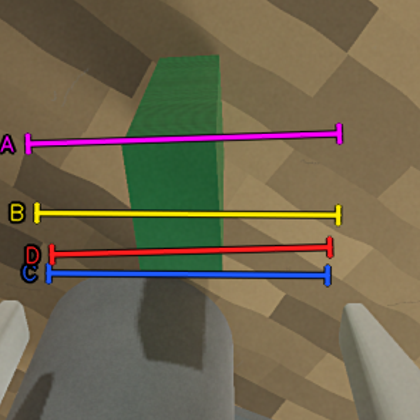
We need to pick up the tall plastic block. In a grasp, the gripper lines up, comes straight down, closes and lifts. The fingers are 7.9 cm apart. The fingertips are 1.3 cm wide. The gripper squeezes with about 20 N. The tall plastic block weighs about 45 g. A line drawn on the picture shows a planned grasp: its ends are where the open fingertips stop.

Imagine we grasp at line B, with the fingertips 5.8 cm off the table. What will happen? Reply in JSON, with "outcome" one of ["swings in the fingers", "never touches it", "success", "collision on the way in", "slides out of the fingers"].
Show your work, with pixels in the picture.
Open fingertips: [36, 212] and [338, 215]
Way in: clear.
The fingers overlap it by 2.0 cm from their tips.
Width at the pads: 1.9 cm
Once gripped, the pads press on it head-on.
Weight: about 45 g
Center of mass: [186, 148], 1.2 cm horizontally from the middle of where it's gripped
The pads can hold that.
Answer: {"outcome": "success"}
